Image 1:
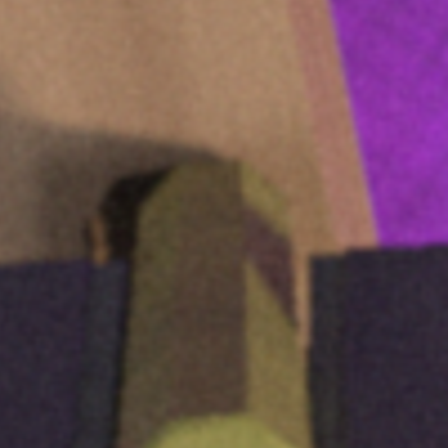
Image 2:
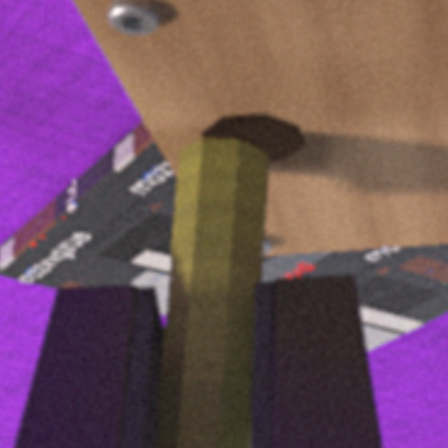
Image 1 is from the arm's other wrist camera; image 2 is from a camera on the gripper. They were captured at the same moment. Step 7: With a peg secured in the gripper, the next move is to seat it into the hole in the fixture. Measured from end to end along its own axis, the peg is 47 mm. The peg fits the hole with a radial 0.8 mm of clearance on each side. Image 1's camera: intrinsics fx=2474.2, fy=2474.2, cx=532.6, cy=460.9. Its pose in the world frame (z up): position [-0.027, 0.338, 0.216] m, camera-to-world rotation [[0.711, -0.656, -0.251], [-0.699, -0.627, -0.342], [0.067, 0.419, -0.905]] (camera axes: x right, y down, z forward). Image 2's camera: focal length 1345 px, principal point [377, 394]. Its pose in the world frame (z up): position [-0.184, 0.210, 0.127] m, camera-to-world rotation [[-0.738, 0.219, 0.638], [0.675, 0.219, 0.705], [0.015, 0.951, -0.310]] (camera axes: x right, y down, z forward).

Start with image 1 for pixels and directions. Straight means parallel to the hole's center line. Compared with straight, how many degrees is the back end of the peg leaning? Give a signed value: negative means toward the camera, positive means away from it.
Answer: -2°
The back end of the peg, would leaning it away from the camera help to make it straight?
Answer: Yes
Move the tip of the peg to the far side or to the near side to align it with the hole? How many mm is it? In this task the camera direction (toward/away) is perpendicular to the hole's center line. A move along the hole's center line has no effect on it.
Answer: 2.5 mm to the far side
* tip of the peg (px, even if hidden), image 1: [217, 229]
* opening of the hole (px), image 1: [170, 248]
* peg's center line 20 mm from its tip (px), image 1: [217, 328]
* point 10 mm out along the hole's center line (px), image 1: [160, 299]
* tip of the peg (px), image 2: [225, 156]
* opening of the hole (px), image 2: [254, 139]
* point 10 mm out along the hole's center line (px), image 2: [253, 216]
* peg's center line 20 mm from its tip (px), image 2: [213, 314]
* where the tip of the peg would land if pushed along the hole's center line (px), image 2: [225, 146]
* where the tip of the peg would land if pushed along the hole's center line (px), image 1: [218, 222]
